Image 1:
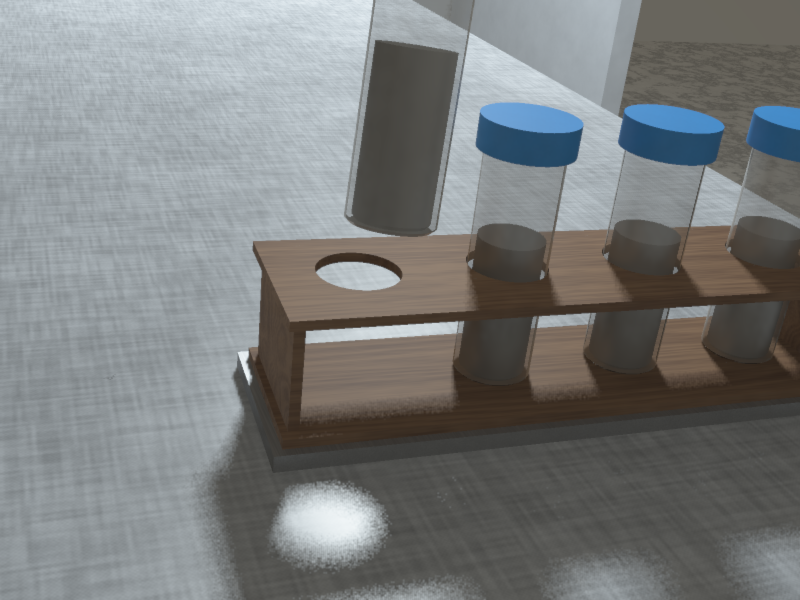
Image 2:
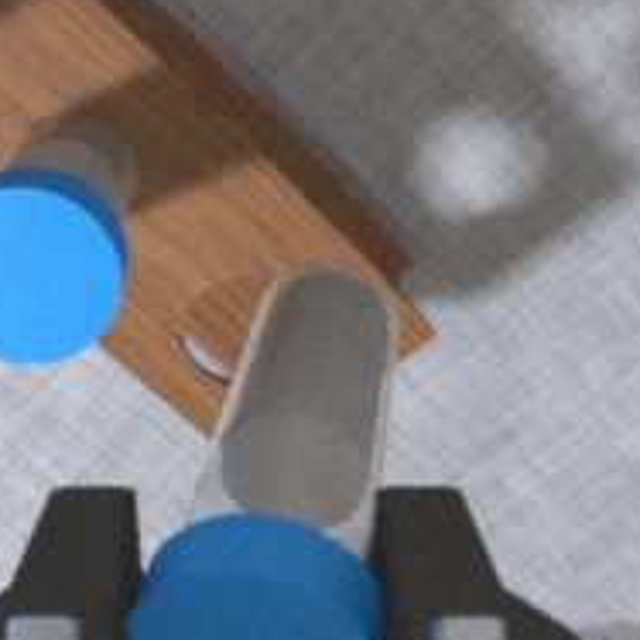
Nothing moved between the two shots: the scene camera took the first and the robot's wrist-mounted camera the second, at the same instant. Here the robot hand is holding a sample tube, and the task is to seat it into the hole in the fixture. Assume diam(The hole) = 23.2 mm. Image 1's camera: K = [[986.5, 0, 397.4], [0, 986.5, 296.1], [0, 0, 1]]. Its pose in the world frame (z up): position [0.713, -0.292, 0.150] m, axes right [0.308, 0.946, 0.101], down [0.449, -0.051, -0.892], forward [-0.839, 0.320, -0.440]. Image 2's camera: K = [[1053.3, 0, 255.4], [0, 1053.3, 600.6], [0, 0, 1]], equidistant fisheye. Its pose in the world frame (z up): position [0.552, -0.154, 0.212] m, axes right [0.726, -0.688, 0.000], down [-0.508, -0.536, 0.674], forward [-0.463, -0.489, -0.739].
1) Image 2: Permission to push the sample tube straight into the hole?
Not yet. Tilt the sample tube's rear end 10 degrees to the right, pivoting on its tip. Move the sample tube 14 mm to the left and 13 mm further from the camera. Then slide it straight in.
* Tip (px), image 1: [390, 225]
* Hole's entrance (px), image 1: [358, 270]
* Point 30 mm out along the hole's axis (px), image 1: [368, 162]
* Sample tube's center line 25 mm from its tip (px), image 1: [405, 120]
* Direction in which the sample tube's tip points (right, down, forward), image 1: [-0.15, 0.95, 0.29]
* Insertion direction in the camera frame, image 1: [-0.10, 0.89, 0.44]
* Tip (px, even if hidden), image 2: [329, 321]
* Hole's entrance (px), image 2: [245, 333]
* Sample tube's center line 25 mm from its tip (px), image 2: [310, 404]
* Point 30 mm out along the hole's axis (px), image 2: [243, 421]
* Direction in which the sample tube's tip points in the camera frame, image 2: [0.17, -0.68, 0.71]
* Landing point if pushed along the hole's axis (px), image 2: [322, 267]
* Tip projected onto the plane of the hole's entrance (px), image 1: [381, 303]
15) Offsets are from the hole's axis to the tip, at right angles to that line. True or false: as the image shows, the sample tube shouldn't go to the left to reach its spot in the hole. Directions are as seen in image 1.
False
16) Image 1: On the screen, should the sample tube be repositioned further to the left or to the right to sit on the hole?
It should be repositioned further to the left.
